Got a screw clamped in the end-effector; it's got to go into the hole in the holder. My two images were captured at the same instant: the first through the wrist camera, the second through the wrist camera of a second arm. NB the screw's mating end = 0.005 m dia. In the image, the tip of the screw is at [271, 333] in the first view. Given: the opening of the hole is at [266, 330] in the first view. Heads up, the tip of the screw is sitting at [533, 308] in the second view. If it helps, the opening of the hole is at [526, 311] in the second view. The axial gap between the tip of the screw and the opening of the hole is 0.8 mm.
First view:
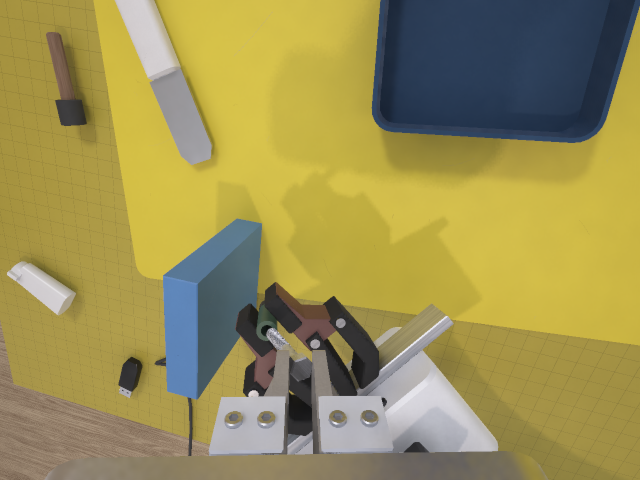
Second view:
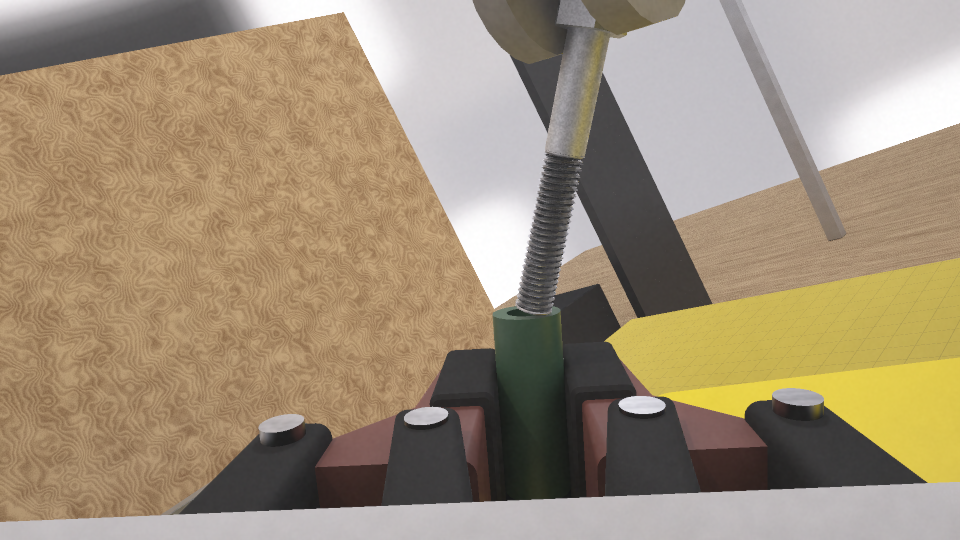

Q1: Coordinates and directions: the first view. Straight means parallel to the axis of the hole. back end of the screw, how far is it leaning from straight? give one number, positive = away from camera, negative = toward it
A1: -3°

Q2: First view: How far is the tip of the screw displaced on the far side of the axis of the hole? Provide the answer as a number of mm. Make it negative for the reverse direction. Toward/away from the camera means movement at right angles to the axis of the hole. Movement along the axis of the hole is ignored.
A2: 0.8

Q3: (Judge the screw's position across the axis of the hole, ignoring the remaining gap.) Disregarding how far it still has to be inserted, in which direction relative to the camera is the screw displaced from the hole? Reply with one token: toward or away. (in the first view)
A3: away

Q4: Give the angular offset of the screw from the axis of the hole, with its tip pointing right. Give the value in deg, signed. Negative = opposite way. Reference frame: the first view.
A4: -16
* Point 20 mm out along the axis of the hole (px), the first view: [265, 350]
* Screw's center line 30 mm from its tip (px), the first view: [294, 360]
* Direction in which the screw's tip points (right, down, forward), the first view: [-0.39, -0.10, 0.92]
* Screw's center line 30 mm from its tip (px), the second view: [581, 68]
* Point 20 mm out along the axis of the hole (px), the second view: [516, 160]
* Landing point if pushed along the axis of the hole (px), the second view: [533, 314]
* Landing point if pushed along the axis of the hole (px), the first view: [271, 332]
